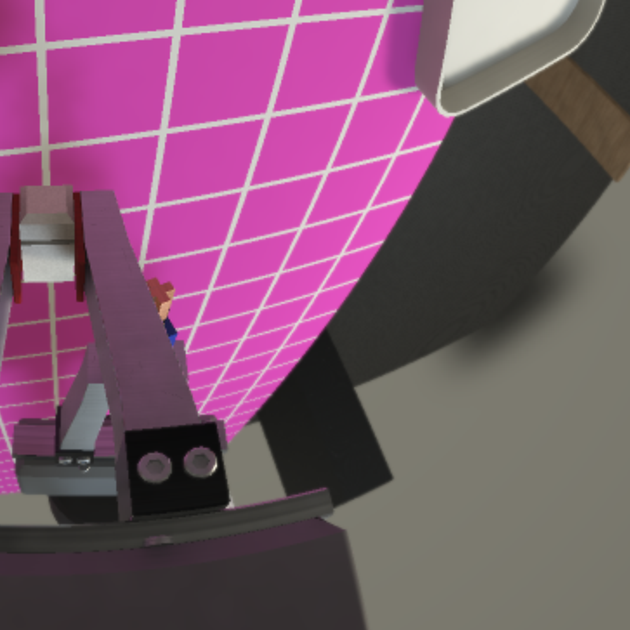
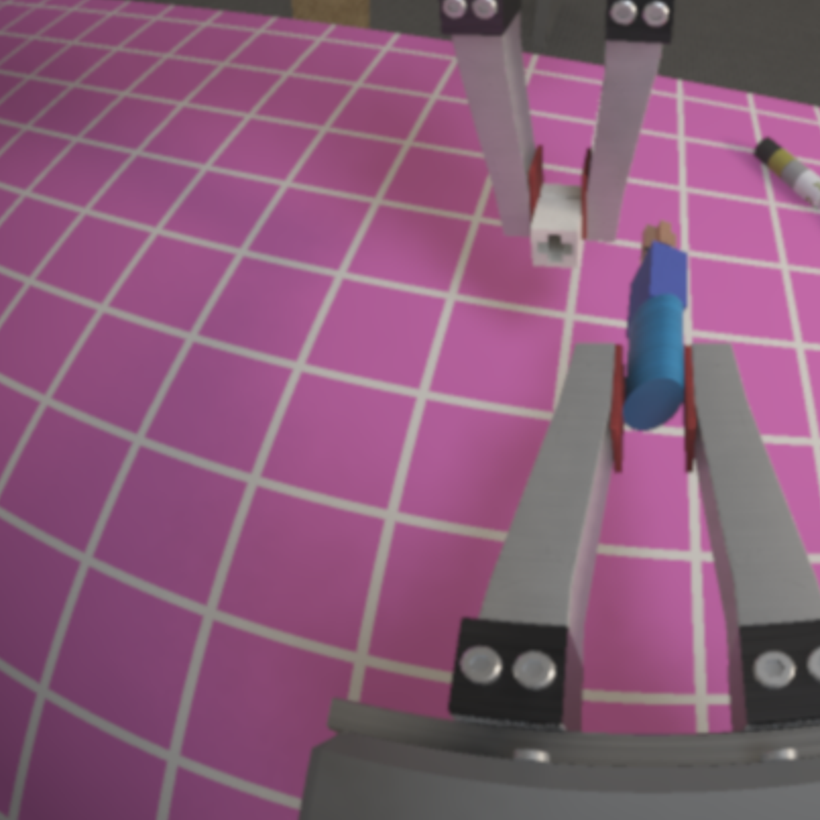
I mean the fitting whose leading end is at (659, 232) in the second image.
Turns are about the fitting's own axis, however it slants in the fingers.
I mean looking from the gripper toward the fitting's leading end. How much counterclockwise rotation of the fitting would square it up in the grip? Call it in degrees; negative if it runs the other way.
+22.7
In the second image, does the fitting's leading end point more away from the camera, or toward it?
away
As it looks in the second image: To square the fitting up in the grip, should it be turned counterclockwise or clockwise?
counterclockwise
